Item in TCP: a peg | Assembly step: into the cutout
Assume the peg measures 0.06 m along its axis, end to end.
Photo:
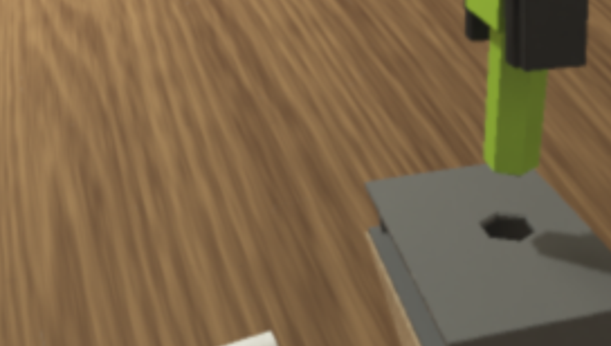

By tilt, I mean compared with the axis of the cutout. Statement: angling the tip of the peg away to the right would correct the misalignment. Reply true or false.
true
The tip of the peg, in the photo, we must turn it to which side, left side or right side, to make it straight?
right
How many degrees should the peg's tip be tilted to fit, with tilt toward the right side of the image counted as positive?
2.1°
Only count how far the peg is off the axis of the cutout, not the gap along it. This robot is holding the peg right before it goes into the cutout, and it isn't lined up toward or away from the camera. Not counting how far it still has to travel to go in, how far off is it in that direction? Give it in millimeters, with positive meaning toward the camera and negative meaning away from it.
+4 mm
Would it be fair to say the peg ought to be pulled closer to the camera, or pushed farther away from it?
pushed
